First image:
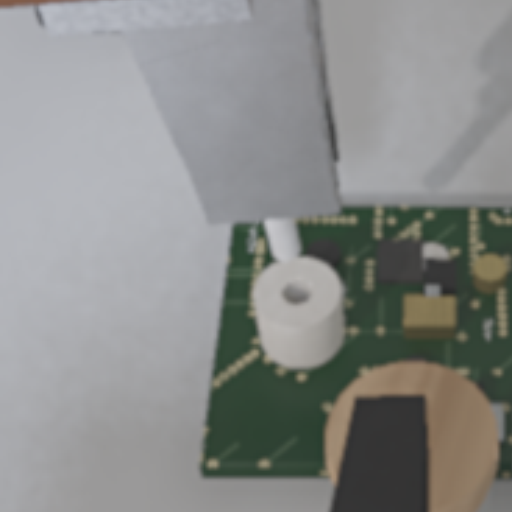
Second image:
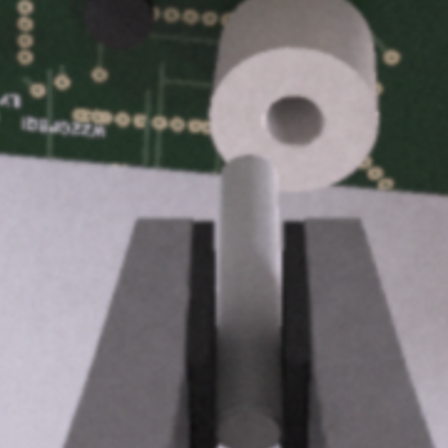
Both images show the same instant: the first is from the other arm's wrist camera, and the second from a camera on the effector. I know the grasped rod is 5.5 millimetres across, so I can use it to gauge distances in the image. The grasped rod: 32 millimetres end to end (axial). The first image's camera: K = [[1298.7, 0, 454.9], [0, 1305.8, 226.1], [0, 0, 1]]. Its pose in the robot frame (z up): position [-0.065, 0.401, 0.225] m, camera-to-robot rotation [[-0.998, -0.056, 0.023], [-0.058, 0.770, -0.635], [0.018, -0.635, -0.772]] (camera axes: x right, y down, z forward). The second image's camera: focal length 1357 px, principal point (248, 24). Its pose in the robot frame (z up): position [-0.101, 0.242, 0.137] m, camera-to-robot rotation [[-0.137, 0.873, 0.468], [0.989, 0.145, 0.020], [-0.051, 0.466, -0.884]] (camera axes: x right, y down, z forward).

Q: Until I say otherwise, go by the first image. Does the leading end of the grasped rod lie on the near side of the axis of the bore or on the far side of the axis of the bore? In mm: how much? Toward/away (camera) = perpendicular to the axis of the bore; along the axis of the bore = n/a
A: 4.2 mm to the far side
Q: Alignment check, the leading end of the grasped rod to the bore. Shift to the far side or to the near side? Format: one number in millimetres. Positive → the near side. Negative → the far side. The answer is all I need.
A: 4.2
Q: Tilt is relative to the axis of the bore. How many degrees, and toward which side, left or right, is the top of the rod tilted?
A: 4 degrees, left
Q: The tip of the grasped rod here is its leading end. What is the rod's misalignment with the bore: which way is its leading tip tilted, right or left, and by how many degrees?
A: Right, 4 degrees
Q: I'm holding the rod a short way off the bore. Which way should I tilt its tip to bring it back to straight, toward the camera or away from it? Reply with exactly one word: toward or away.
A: toward
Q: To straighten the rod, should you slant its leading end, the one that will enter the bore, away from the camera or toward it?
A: toward
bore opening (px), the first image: (297, 291)
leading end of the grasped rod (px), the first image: (286, 250)
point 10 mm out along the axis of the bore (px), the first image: (293, 259)
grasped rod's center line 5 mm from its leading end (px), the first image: (283, 235)
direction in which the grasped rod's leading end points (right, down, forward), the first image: [0.04, 0.59, 0.81]
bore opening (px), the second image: (293, 121)
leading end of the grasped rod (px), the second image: (248, 174)
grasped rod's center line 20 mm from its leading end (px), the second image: (248, 321)
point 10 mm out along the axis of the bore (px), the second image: (291, 177)
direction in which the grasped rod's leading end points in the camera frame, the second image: [0.00, -0.52, 0.86]
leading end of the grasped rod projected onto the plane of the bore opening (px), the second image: (252, 132)
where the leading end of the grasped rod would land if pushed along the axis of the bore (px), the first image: (290, 275)
